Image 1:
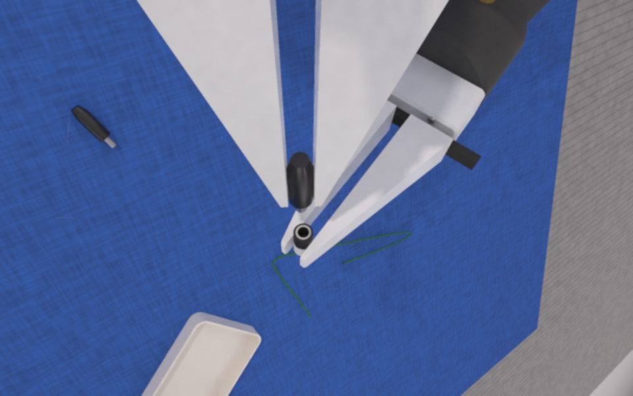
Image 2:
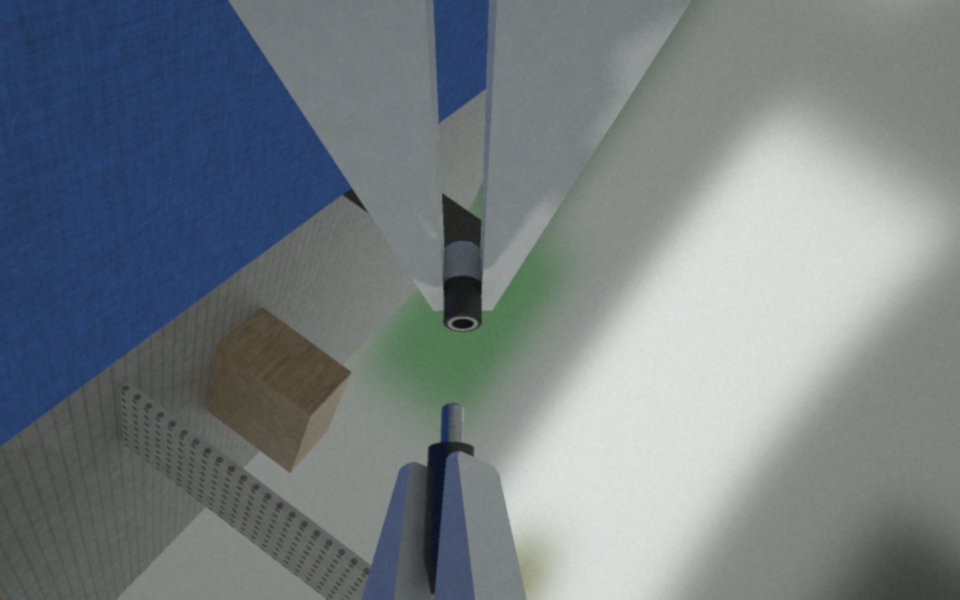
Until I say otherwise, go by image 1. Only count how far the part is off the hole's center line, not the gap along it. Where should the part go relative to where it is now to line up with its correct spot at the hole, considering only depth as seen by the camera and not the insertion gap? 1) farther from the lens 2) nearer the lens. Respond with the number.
2
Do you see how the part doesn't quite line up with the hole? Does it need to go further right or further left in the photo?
It needs to go further right.
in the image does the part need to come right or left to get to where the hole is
right
